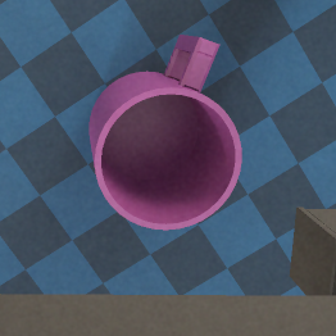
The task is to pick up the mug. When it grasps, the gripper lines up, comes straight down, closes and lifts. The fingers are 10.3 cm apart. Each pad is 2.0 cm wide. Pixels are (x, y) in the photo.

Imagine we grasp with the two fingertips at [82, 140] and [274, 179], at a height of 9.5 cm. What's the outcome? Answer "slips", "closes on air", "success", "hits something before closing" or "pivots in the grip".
closes on air
